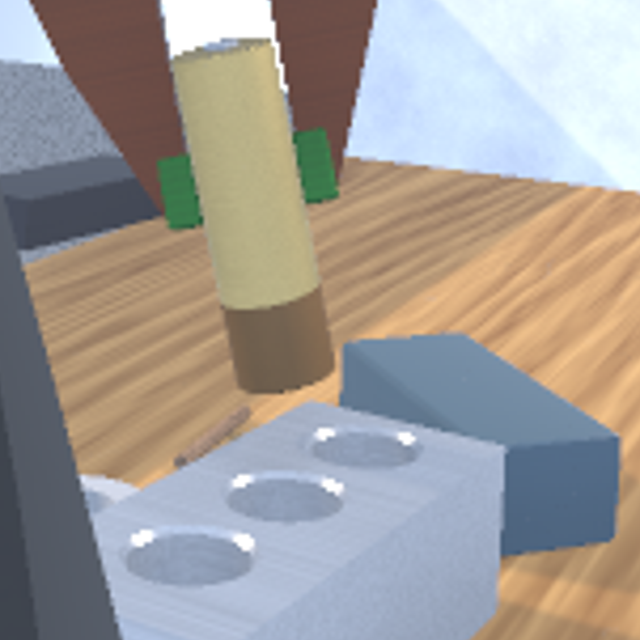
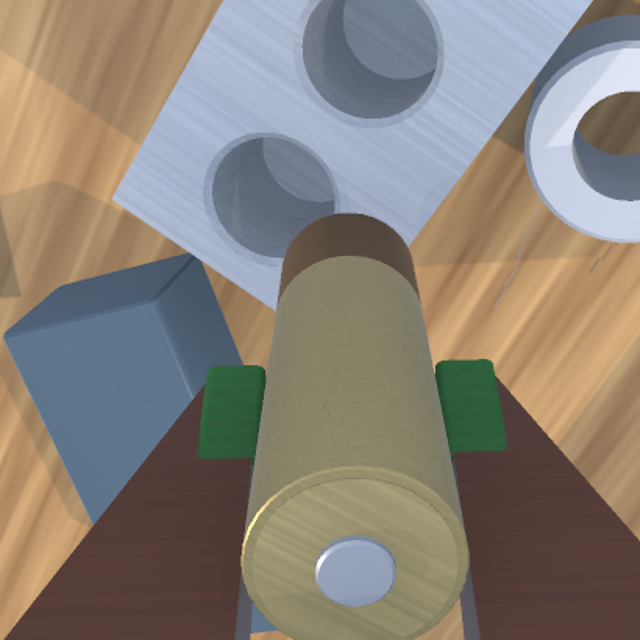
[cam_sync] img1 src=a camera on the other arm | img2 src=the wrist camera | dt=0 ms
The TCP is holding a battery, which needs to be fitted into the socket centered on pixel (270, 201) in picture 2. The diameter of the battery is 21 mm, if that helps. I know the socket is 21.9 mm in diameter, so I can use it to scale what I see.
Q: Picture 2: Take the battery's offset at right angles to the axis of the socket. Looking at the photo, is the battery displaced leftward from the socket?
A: No
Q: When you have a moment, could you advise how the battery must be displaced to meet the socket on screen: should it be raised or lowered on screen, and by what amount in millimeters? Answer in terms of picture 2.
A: Raised, 6.8 mm
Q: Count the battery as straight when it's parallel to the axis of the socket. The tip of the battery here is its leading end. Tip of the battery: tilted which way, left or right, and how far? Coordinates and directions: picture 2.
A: 13° to the left
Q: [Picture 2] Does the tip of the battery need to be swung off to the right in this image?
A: Yes.
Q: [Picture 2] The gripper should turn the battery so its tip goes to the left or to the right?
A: So the tip goes to the right.
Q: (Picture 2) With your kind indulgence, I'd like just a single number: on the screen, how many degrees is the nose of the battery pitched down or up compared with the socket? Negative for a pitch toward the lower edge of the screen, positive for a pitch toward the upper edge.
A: -2°
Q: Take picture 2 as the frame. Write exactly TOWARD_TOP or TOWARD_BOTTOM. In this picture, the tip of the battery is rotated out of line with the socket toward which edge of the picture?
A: TOWARD_BOTTOM
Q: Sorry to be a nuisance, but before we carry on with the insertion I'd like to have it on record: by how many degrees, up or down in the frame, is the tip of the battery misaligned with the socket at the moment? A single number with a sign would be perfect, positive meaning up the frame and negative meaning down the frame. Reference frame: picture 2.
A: -2°
